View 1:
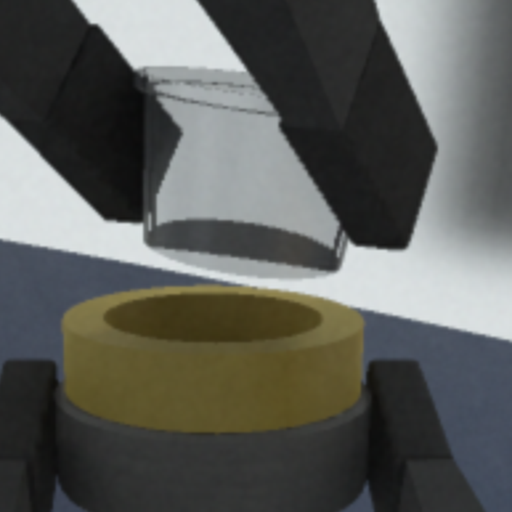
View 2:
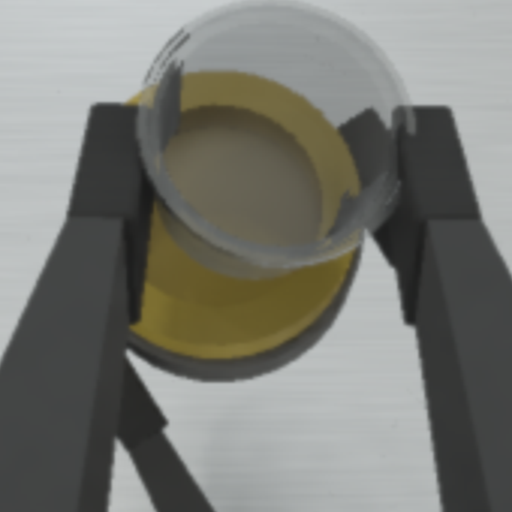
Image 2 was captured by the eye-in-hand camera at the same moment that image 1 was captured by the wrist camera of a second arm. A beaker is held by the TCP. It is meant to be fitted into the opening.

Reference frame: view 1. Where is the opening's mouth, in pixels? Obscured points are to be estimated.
(213, 315)
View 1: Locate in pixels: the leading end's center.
(242, 249)
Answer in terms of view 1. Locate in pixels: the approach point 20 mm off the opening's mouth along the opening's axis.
(214, 171)
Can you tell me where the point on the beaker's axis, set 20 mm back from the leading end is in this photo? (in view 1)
(262, 102)
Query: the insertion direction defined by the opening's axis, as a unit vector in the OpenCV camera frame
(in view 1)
[0.00, 0.95, 0.32]
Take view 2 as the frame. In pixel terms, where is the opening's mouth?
(216, 202)
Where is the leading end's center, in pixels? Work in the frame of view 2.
(250, 183)
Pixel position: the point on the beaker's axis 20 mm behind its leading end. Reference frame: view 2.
(276, 131)
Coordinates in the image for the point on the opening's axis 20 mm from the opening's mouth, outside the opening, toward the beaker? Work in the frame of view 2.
(214, 155)
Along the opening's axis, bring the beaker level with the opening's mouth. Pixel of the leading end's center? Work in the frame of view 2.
(250, 204)
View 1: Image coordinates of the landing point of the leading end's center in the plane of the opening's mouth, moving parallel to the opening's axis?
(242, 320)
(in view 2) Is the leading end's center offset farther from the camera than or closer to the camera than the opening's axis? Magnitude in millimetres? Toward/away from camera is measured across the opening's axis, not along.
Closer, 0.3 mm
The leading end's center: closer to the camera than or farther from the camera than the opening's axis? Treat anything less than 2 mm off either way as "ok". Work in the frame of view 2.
ok
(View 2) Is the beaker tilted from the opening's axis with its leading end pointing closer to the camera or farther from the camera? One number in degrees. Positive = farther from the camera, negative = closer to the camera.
1
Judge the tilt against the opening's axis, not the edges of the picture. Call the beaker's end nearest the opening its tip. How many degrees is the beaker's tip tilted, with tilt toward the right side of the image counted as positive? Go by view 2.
-8°
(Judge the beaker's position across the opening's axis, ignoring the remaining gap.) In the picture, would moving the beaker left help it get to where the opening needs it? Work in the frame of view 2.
Yes
